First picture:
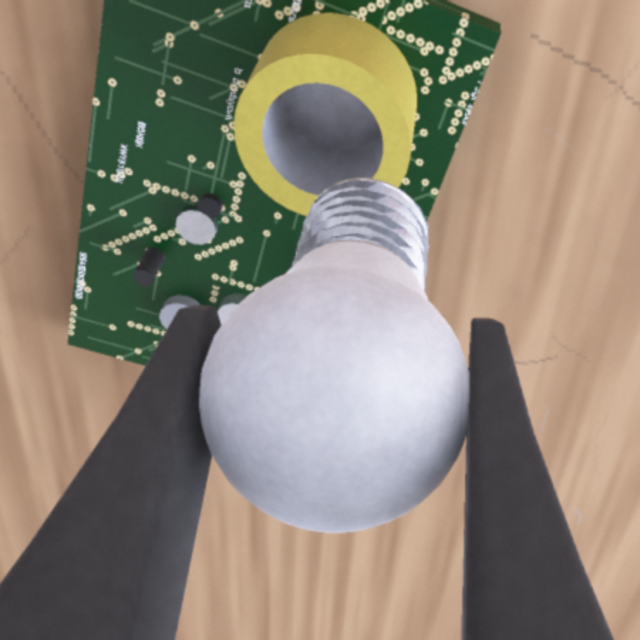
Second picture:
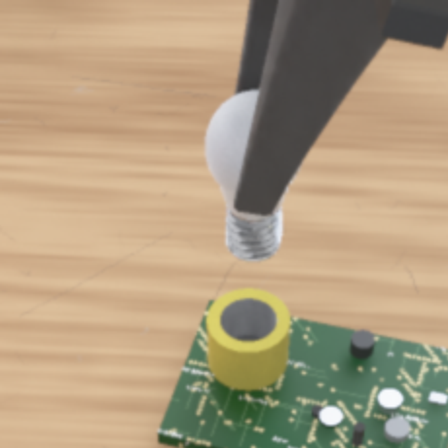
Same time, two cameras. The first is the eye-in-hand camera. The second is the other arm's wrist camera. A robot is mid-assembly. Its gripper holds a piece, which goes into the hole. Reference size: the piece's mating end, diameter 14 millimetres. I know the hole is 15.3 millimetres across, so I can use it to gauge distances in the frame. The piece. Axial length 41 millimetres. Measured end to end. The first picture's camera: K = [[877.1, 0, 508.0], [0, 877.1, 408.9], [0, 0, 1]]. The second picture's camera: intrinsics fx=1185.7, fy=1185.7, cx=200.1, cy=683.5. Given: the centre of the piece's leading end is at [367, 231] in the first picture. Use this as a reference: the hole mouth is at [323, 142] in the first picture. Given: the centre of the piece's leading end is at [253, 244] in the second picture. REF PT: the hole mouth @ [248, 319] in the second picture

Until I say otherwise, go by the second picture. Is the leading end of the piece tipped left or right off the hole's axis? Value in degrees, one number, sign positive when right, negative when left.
0
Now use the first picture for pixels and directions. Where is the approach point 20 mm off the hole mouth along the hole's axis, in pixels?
[299, 221]
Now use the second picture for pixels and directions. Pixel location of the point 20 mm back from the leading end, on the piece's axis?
[254, 178]
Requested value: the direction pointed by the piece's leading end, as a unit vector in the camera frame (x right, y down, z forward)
[0.03, 0.45, 0.89]
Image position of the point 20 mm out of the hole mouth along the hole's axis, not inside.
[249, 262]
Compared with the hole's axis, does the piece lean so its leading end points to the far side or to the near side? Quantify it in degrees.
1° to the near side
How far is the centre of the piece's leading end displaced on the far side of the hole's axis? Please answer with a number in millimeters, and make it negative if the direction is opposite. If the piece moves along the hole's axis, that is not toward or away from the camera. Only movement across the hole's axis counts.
7.4
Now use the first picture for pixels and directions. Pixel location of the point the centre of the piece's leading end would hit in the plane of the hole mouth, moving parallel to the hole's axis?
[381, 155]
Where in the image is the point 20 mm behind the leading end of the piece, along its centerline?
[349, 337]
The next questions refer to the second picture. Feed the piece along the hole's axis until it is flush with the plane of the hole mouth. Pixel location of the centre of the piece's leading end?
[252, 298]
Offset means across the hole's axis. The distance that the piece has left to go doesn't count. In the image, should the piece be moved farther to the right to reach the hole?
No
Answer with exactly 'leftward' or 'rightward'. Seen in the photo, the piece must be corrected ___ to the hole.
leftward
